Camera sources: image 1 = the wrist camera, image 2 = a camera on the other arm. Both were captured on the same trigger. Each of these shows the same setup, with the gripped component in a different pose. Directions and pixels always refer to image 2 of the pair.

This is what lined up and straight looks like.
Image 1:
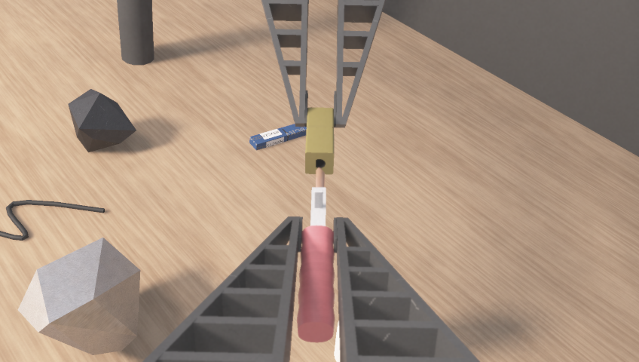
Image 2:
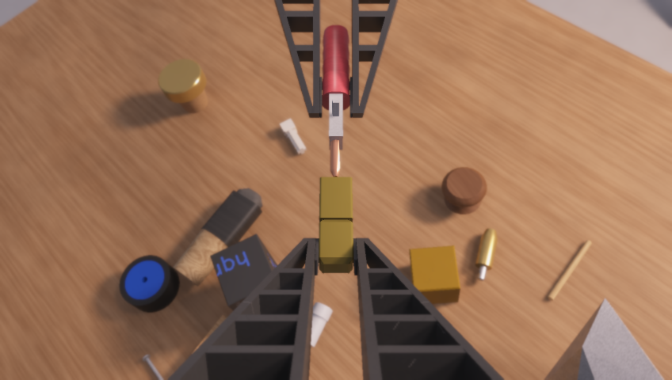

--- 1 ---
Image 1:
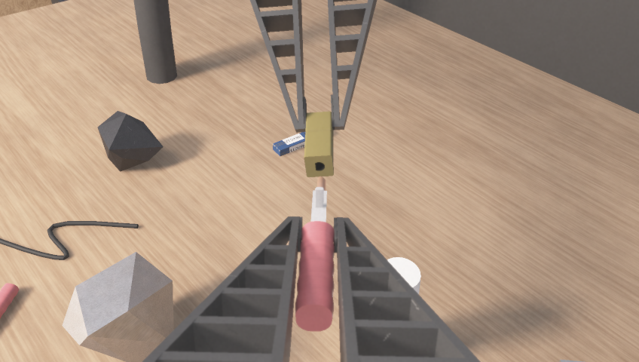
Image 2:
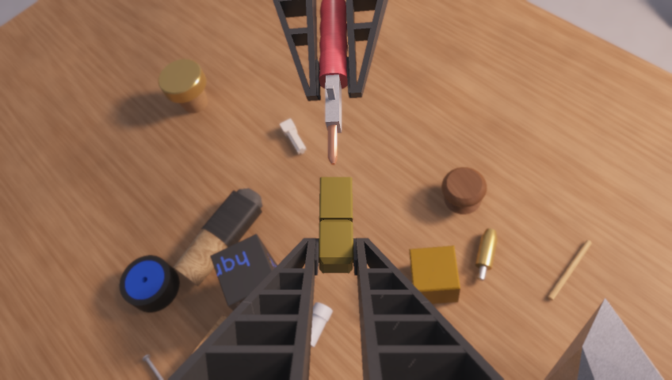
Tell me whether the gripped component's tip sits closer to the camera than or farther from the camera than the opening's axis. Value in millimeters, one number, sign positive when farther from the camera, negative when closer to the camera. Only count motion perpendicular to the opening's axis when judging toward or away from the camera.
-1
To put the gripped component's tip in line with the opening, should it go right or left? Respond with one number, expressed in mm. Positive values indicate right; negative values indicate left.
1
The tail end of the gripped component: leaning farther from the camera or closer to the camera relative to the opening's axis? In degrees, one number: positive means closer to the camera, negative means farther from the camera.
9
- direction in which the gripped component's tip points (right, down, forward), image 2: [0.00, 0.93, -0.36]
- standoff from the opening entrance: 8 mm

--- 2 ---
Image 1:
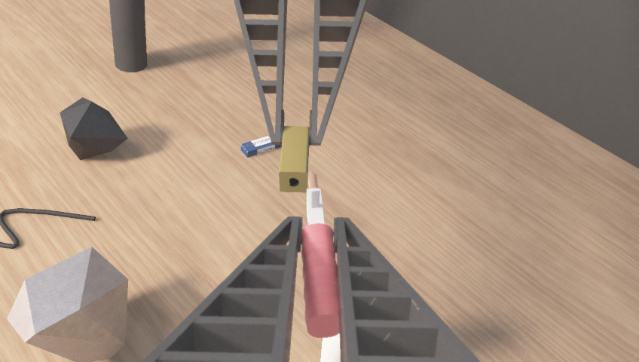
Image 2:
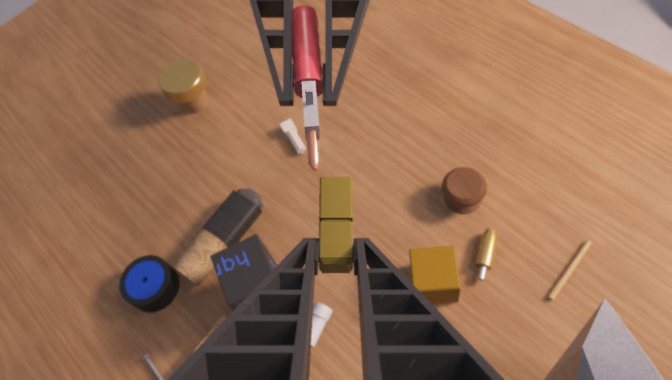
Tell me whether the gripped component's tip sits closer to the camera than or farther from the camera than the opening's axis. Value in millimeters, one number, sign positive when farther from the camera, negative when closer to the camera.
-7
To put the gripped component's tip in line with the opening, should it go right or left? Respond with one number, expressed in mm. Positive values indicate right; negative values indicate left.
8
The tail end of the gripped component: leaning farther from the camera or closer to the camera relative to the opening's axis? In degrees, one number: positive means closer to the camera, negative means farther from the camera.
4
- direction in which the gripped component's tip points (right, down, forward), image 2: [0.08, 0.89, -0.44]
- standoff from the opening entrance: 2 mm

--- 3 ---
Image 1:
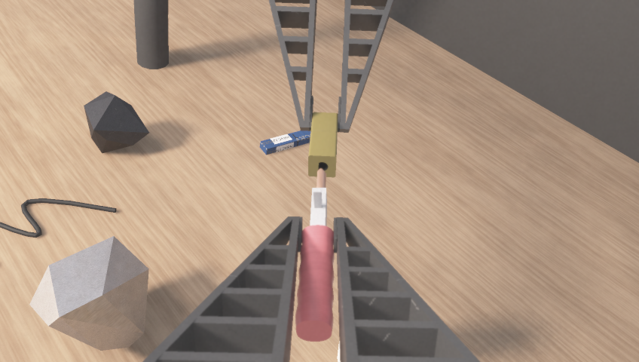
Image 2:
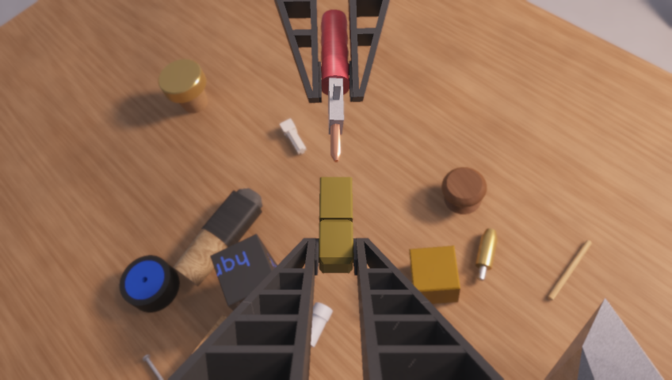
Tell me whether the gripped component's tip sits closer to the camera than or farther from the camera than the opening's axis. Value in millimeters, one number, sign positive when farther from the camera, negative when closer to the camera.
-5
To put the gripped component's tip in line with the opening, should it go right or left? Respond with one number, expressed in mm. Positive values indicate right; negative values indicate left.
0
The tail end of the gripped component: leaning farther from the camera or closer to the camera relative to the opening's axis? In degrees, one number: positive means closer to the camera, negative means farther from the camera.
0
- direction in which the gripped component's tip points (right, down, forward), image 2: [0.02, 0.86, -0.50]
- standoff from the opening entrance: 7 mm

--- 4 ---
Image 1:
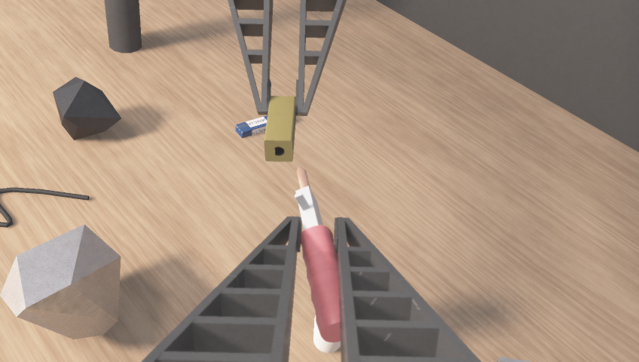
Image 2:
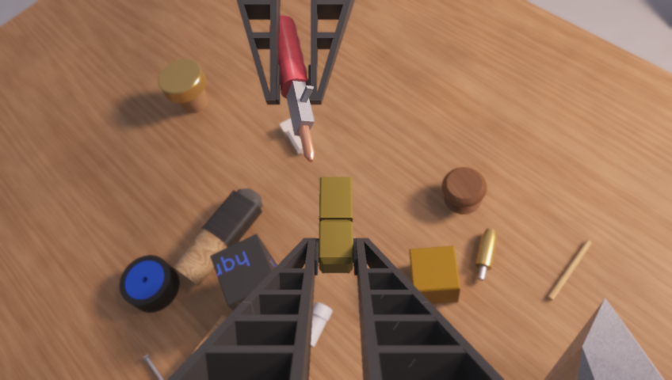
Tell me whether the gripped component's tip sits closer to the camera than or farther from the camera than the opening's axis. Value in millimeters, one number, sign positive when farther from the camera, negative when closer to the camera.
0
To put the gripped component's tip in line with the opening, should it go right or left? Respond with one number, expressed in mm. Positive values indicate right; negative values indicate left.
9
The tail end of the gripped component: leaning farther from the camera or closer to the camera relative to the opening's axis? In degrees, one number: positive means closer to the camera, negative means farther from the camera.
0
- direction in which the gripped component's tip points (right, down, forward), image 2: [0.20, 0.84, -0.50]
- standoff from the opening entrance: 10 mm

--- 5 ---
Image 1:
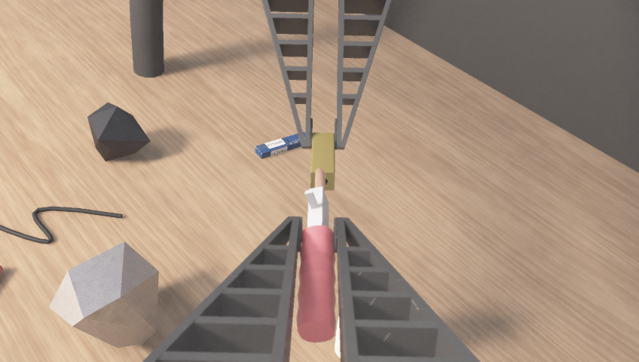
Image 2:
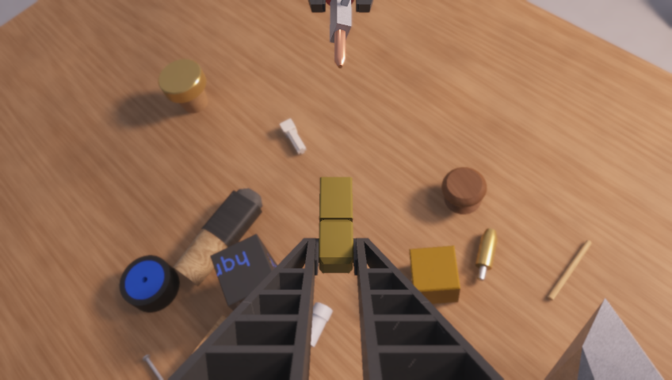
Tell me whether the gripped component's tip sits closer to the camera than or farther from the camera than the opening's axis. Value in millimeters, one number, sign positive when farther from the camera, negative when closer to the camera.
-32
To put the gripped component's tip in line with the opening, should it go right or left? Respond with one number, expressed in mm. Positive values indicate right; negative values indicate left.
-2
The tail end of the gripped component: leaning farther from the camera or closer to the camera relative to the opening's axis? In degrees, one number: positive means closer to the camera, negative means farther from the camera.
0
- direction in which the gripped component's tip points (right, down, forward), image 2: [0.00, 0.86, -0.50]
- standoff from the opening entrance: 27 mm
